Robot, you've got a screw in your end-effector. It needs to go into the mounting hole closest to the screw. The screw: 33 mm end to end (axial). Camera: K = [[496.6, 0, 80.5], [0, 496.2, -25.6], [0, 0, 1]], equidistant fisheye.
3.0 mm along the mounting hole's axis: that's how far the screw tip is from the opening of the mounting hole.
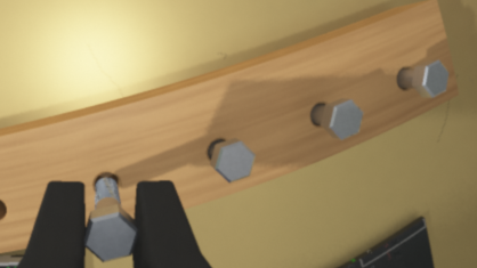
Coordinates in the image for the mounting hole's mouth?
(107, 184)

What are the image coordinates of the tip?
(106, 187)

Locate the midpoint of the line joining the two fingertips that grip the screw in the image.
(109, 219)

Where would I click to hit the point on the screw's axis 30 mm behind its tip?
(110, 233)

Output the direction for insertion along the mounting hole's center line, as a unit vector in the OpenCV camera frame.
[0.03, 0.18, 0.98]

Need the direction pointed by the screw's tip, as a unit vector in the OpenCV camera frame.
[0.03, 0.18, 0.98]

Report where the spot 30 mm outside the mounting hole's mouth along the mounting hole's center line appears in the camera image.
(111, 227)

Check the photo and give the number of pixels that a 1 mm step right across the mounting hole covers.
4.5

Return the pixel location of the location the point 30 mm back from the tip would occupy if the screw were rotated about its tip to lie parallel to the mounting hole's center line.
(110, 233)

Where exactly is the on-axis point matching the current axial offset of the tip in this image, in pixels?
(107, 187)

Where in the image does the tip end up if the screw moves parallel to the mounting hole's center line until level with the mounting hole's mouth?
(106, 184)
